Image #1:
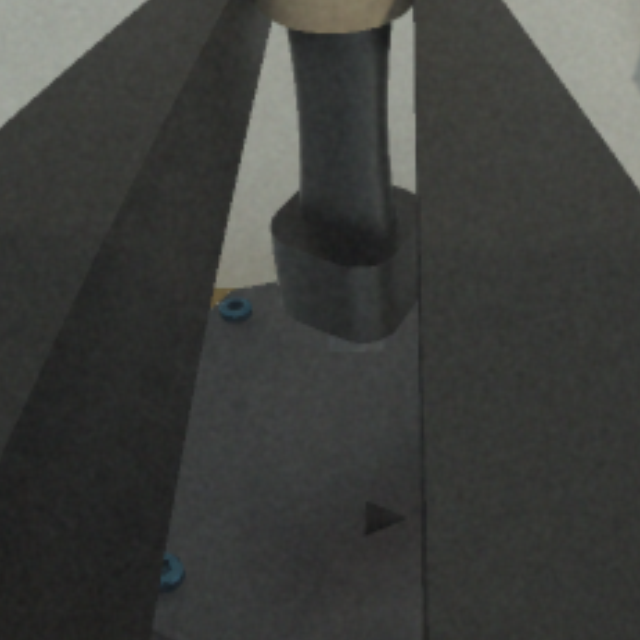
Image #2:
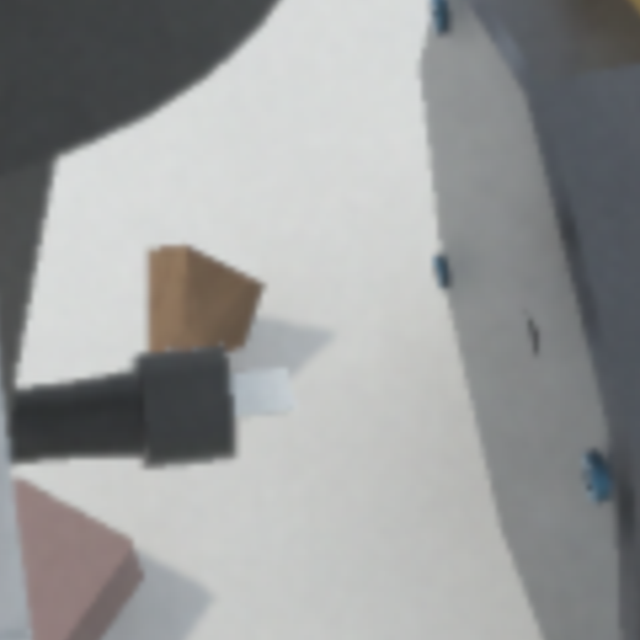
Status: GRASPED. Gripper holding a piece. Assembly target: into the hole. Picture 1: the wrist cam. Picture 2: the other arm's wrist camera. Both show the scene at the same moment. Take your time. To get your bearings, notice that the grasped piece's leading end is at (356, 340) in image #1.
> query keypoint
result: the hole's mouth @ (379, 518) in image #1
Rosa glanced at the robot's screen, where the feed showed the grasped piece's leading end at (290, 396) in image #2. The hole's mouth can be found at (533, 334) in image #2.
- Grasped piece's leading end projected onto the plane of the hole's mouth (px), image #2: (536, 344)
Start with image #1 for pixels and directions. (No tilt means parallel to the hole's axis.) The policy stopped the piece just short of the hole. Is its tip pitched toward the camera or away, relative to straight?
Its tip is pitched away from the camera.
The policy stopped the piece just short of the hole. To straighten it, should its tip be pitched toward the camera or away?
Its tip should be pitched toward the camera.
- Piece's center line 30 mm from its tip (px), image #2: (23, 425)
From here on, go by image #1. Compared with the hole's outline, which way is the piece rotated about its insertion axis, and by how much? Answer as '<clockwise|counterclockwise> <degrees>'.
clockwise 26.8
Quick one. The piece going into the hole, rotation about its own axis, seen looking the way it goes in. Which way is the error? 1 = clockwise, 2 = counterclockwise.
1
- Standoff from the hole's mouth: 28.5 mm
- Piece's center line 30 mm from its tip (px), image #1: (341, 99)
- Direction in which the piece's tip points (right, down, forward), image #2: [0.97, -0.11, 0.23]
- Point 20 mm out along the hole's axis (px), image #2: (362, 370)
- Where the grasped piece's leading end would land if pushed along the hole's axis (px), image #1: (369, 517)
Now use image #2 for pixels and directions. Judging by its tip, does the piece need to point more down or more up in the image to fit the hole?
up
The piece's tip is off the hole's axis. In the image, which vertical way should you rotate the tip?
Up
